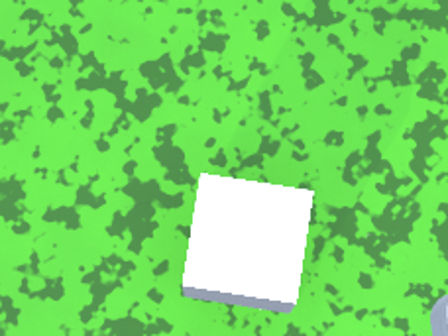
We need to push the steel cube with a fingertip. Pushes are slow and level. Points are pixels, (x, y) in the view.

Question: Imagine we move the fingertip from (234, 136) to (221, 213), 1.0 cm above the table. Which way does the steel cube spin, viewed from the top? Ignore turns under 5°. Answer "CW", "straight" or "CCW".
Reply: CCW
